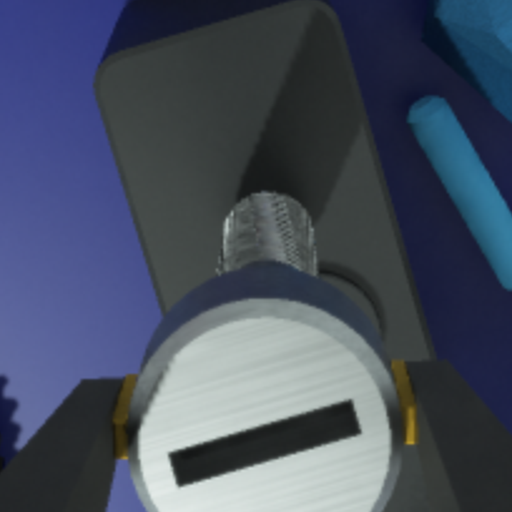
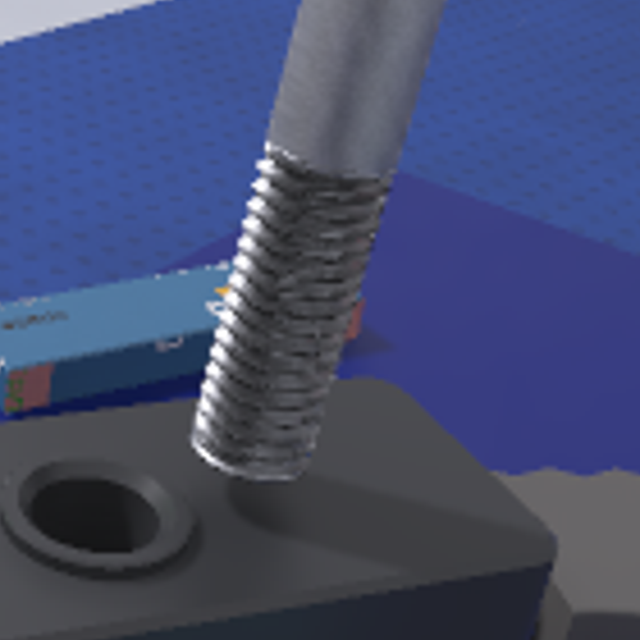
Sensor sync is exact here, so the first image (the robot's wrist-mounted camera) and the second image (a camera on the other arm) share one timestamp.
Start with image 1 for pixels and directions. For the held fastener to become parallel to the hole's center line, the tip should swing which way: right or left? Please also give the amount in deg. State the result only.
2 deg left

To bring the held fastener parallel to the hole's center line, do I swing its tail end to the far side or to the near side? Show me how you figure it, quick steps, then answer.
If it were straight, the held fastener would be seen about 20° from end-on
It's seen about 15° from end-on
Its tail end leans 20 - 15 = 5° to the near side, so its tip points to the far side
Final answer: far side

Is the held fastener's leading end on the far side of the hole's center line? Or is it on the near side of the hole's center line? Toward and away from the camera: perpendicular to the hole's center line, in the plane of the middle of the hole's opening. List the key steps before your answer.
Image 1: tip at (268, 235), hole at (313, 342)
Image 2: tip at (247, 452), hole at (96, 504)
Let g be the gap along the axis, d the offset away from image 1's camera, and s the offset to the right in image 1
s ≈ -5.2 mm
In image 1 it looks -18.4 mm out along the axis: 0.41 g + 0.91 d + 0.02 s = -18.4
In image 2 it looks 9.7 mm out along the axis: 0.81 g - 0.2 d - 0.55 s = 9.7
Solving: g = 3.1 mm, d = -21.5 mm
Final answer: near side
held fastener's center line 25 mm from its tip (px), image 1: (267, 277)
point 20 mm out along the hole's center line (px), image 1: (322, 394)
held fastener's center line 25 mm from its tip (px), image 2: (294, 282)
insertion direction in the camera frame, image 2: [-0.06, 0.87, 0.48]
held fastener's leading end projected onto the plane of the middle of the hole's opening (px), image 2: (243, 472)
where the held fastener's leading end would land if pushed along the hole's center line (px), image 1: (267, 228)

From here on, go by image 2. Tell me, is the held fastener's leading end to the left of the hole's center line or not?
no

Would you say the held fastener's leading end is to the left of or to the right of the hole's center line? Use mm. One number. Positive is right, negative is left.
17.8

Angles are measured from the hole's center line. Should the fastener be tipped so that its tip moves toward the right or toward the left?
Its tip should move toward the right.

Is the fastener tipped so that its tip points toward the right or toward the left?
Its tip points toward the left.
